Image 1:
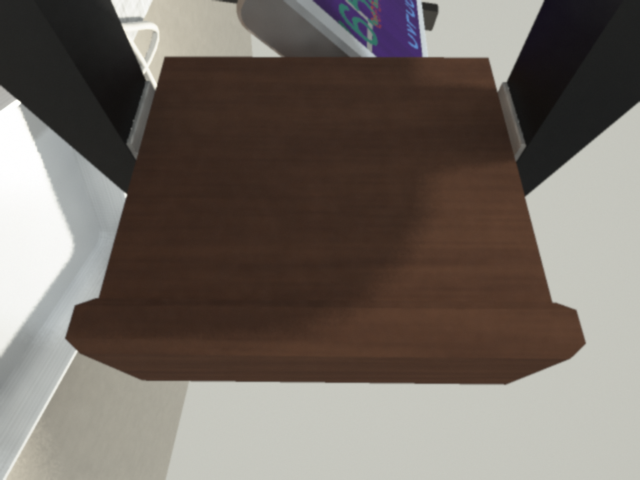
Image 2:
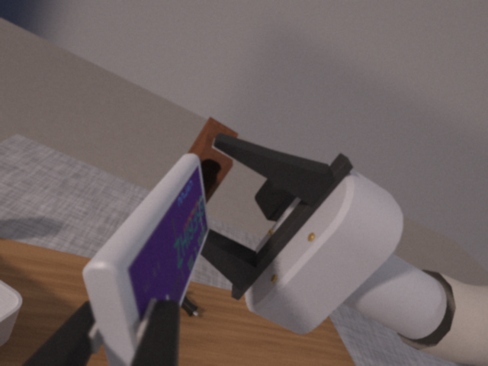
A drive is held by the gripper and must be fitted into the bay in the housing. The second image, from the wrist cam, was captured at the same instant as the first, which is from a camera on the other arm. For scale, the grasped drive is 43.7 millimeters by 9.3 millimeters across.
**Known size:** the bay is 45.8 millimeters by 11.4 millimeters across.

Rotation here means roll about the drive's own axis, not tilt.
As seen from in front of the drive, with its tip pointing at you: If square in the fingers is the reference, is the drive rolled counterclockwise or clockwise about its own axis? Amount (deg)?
clockwise, 6°
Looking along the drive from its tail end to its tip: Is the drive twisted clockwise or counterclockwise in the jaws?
counterclockwise
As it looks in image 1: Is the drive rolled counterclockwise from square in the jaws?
no
